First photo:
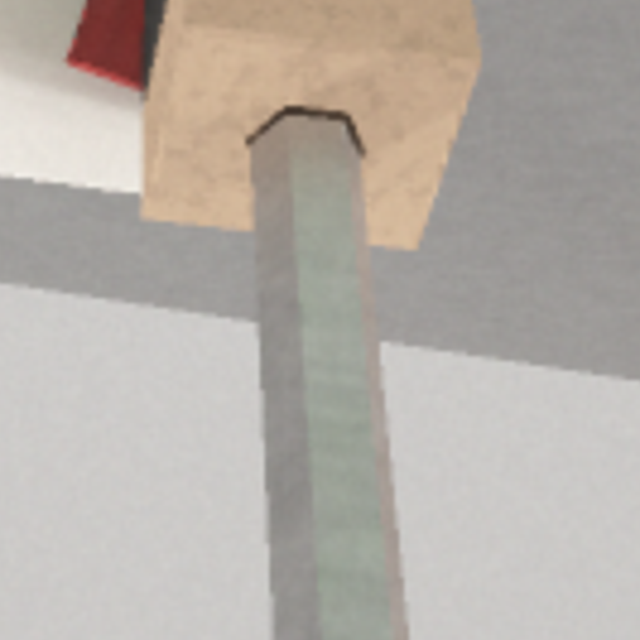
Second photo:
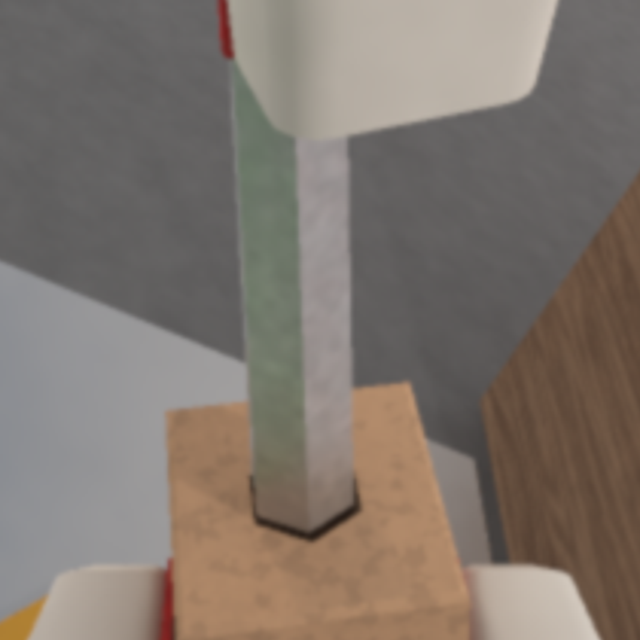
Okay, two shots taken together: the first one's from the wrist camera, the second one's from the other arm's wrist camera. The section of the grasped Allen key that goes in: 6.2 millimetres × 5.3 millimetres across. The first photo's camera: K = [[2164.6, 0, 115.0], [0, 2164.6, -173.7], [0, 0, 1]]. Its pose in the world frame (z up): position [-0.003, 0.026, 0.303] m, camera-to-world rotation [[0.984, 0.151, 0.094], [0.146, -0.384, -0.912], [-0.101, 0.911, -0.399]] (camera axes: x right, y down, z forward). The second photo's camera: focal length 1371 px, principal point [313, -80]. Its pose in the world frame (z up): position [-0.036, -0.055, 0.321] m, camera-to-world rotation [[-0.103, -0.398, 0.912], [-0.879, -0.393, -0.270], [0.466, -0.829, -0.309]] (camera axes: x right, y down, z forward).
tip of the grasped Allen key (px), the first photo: [304, 147]
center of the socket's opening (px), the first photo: [306, 147]
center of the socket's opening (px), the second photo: [304, 493]
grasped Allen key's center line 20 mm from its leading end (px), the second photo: [291, 194]
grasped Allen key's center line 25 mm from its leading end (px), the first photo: [334, 543]
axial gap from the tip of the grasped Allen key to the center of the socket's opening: 0.2 mm
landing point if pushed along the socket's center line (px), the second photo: [302, 495]
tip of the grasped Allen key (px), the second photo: [302, 493]
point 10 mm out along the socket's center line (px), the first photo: [316, 287]
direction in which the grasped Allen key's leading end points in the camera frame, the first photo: [0.02, -0.61, 0.79]
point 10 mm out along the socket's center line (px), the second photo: [299, 352]
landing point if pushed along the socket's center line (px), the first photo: [304, 144]
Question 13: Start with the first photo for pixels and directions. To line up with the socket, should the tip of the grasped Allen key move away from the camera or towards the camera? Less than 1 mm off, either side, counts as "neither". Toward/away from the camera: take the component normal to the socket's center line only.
neither
